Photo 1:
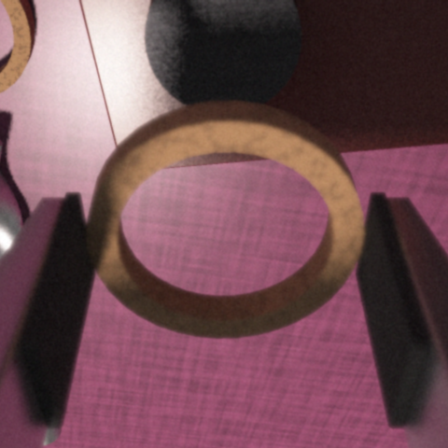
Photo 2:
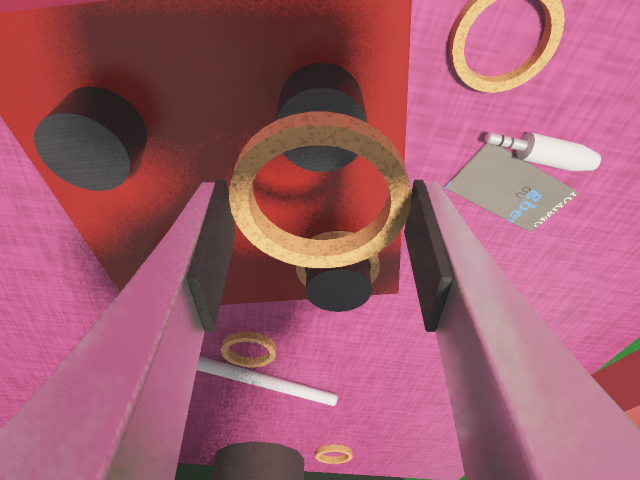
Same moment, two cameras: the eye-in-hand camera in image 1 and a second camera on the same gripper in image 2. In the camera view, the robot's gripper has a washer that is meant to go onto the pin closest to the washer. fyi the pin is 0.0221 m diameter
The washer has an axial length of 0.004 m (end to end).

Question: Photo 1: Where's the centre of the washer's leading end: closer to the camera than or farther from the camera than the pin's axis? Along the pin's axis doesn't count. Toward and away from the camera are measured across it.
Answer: farther
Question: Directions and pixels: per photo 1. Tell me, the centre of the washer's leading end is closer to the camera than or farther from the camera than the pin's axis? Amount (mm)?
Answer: farther, 6.8 mm
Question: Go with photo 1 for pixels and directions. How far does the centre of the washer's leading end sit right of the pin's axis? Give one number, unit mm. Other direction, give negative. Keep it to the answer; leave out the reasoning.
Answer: 0.3
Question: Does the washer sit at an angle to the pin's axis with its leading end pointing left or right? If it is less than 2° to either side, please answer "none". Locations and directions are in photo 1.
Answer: none
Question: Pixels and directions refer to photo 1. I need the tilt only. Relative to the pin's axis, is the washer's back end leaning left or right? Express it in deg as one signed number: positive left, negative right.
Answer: -1
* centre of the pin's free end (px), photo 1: (223, 43)
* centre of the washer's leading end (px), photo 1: (224, 221)
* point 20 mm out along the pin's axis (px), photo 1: (222, 113)
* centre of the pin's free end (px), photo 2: (321, 133)
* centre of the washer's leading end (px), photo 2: (320, 191)
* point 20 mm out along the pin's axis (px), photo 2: (321, 182)
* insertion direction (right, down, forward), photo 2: [0.00, -0.69, 0.73]
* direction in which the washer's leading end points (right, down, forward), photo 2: [0.02, -0.69, 0.72]
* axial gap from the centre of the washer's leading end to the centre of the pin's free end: 31.9 mm
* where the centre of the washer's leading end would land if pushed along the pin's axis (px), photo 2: (320, 106)
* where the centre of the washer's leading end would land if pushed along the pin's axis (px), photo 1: (225, 88)
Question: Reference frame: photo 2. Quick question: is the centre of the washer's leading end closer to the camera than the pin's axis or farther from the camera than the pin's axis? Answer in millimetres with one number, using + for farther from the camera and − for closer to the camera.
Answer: -6.8
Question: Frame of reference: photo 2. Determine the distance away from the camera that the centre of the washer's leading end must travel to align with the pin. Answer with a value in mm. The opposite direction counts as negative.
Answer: 6.8
